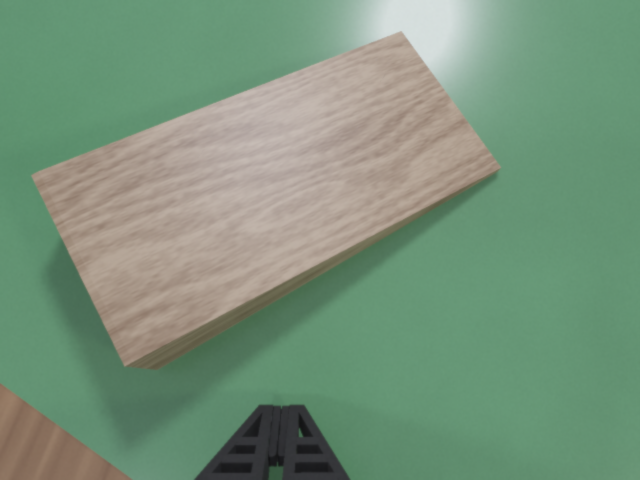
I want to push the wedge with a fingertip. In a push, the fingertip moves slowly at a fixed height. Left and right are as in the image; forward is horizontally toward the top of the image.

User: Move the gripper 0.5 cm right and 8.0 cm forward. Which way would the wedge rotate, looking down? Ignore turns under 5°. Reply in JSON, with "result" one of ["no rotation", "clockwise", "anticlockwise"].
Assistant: {"result": "anticlockwise"}
